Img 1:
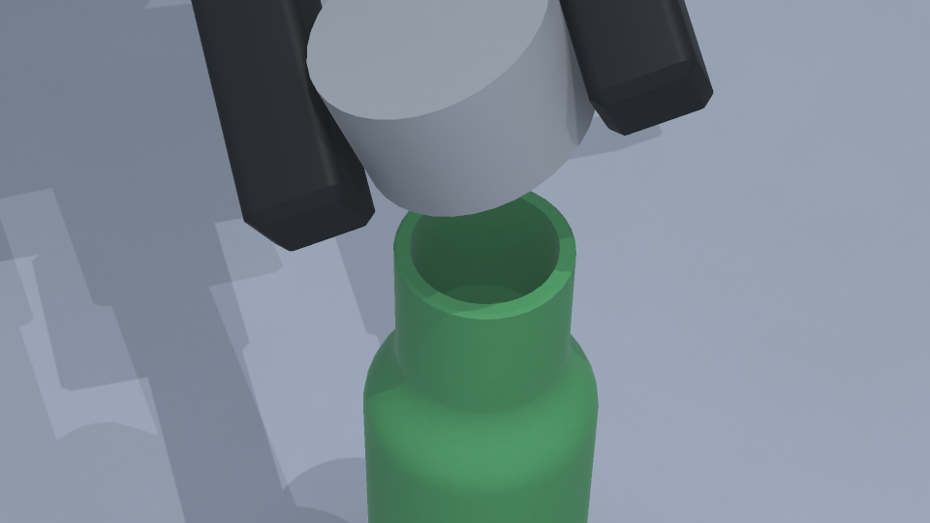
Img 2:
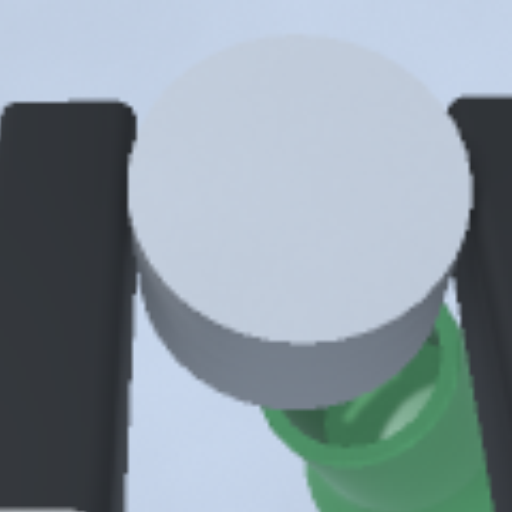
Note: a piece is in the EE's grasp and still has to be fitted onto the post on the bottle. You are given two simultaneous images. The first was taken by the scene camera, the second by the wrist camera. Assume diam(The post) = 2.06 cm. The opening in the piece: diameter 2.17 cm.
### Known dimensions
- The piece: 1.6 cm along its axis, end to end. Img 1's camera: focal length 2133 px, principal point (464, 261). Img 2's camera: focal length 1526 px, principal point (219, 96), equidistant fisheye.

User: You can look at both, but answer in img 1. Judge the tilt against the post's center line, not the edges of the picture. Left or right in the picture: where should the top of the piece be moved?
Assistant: Right
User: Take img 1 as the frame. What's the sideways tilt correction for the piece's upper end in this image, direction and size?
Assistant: Right, 21.0°
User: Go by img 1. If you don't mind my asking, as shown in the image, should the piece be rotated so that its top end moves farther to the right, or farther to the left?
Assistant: Its top end should move 21.0° farther to the right.
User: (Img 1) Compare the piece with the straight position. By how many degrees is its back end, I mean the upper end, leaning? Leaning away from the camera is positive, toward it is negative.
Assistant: -1.7°
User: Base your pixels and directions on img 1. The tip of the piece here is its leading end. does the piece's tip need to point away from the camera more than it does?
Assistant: no
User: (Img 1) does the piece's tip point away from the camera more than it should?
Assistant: yes
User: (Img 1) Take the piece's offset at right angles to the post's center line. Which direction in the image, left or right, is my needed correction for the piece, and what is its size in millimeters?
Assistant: Right, 0.8 mm
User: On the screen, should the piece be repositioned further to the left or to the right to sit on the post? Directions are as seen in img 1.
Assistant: It should be repositioned further to the right.
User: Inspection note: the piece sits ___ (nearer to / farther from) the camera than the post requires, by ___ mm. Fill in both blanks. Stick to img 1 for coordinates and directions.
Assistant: Nearer to, 1.1 mm
